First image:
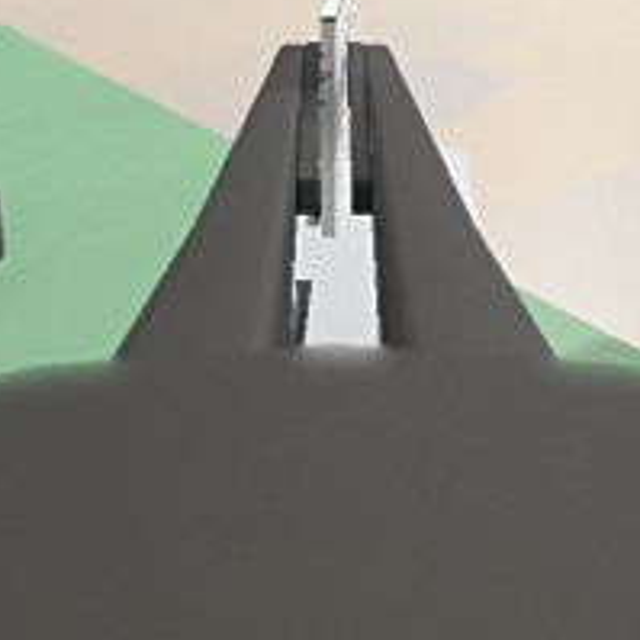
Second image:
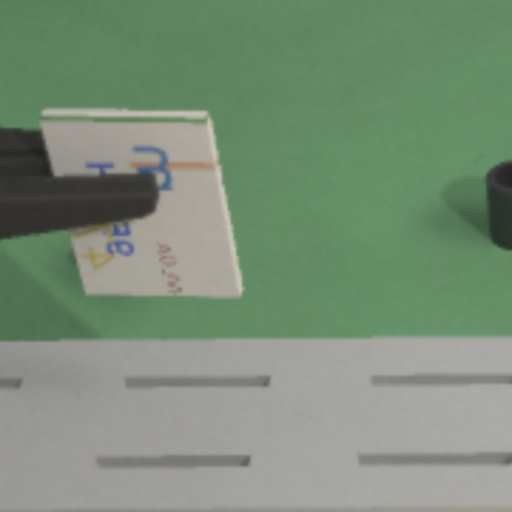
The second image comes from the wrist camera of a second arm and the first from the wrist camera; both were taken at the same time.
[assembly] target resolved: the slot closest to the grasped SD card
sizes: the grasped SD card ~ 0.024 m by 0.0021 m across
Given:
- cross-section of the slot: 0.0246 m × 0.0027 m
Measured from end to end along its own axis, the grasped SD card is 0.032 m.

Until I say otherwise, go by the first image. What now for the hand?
Twist the grasped SD card 2.6 degrees counterclockwise, as seen from its rear end. Move the grasped SD card 6.0 mm left. Then slide it straight in.

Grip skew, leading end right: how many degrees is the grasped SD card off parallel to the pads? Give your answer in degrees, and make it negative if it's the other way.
0.0

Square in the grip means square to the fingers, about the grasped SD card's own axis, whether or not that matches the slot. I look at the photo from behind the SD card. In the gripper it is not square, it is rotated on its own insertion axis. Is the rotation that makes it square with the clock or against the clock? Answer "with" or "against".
against
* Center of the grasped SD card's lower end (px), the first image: (337, 194)
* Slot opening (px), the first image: (298, 326)
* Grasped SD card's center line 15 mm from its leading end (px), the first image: (337, 100)
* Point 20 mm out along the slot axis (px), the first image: (296, 212)
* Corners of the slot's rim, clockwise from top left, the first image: (296, 279), (312, 280), (300, 379), (281, 379)
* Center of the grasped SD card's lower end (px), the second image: (164, 292)
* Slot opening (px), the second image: (195, 381)
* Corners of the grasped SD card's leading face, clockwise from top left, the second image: (89, 287), (243, 289), (240, 298), (86, 295)
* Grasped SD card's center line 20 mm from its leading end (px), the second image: (140, 183)
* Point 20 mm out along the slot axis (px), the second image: (174, 285)
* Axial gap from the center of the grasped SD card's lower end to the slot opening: 23.1 mm
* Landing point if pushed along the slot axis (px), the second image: (190, 405)
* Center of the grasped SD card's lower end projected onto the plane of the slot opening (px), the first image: (337, 326)

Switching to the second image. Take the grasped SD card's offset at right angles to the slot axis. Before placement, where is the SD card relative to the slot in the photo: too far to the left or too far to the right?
It's too far to the left.

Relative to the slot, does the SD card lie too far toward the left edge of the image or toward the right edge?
It lies too far toward the left edge.

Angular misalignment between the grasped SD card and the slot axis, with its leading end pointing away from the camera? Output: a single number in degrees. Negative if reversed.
0.0
